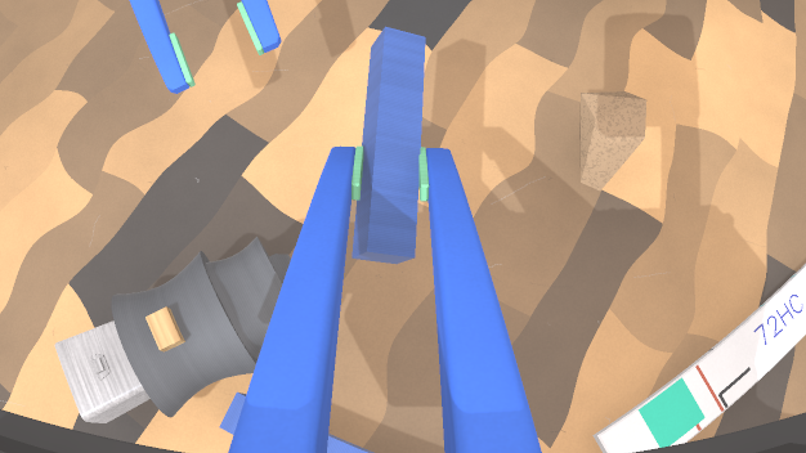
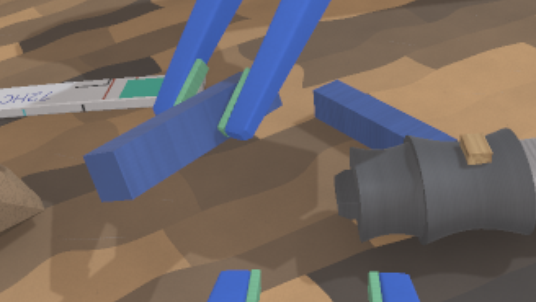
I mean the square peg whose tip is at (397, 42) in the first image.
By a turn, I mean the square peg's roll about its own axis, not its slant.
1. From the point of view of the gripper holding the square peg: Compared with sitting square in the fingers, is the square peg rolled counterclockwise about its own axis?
no
